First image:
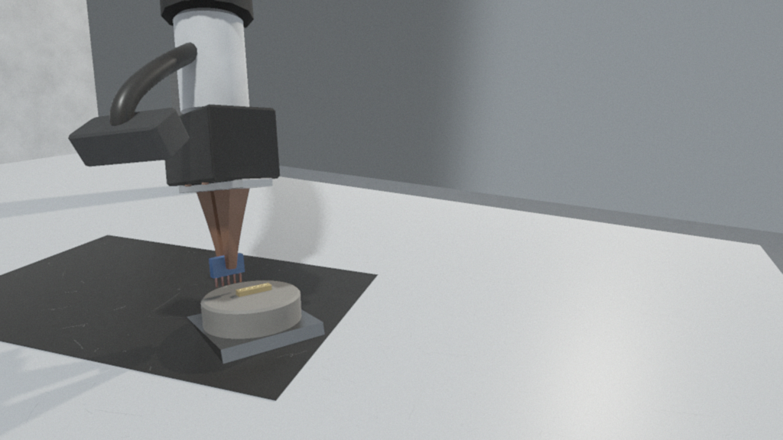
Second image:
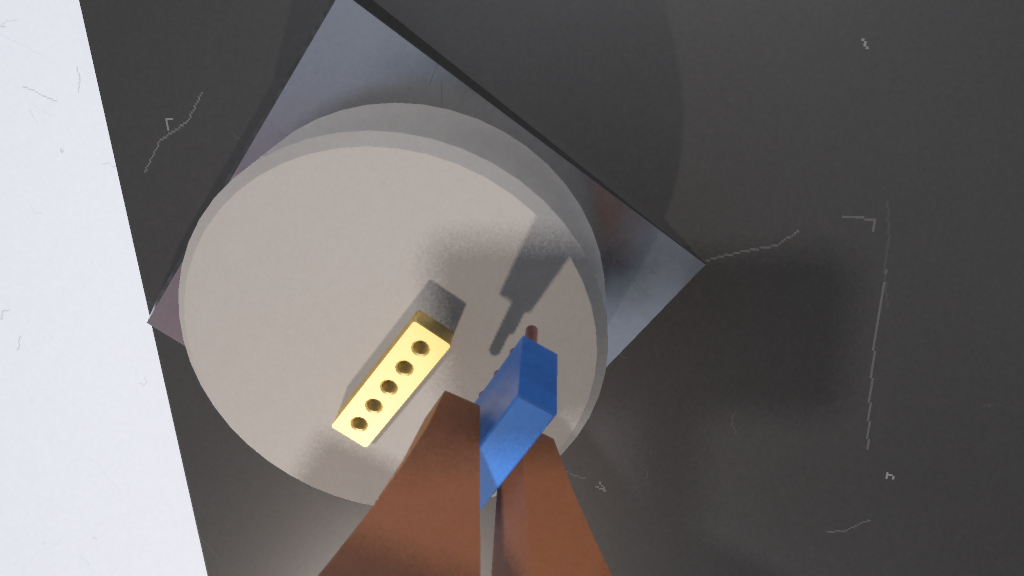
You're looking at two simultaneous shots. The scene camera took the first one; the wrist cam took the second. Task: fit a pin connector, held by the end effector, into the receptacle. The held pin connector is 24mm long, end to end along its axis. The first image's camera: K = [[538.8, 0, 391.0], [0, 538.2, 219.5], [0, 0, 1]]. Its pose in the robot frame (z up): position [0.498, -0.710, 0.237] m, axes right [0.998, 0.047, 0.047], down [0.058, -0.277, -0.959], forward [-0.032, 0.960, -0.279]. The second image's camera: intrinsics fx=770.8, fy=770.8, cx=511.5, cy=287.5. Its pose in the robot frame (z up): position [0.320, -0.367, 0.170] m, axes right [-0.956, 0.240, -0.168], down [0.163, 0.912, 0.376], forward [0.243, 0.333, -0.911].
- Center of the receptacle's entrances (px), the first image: (253, 287)
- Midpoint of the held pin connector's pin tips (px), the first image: (228, 284)
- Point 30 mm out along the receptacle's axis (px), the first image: (251, 251)
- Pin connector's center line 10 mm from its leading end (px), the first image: (227, 272)
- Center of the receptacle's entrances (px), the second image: (388, 387)
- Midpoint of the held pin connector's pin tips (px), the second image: (499, 374)
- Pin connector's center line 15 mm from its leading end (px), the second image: (492, 430)
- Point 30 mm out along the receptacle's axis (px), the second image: (341, 506)
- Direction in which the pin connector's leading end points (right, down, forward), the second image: [0.06, -0.46, 0.89]
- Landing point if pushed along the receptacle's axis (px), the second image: (501, 366)
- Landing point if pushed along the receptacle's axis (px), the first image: (229, 287)
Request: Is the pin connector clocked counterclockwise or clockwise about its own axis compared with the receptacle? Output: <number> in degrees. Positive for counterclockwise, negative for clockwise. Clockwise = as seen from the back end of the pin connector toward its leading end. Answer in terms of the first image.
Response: 5
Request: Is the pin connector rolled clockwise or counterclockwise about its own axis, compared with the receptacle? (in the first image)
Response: Counterclockwise
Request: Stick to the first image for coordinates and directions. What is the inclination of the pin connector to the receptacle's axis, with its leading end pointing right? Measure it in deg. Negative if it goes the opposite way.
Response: 0
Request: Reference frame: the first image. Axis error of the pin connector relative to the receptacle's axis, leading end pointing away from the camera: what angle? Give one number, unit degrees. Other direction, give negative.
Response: -1
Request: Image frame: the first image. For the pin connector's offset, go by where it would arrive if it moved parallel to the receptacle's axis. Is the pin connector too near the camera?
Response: No
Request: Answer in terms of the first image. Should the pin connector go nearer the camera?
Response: Yes
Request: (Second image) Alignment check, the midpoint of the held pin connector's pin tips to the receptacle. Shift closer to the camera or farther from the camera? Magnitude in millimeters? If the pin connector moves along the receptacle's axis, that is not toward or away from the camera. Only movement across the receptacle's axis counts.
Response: 10.4 mm farther
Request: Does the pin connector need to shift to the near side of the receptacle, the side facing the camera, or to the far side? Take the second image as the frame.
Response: far
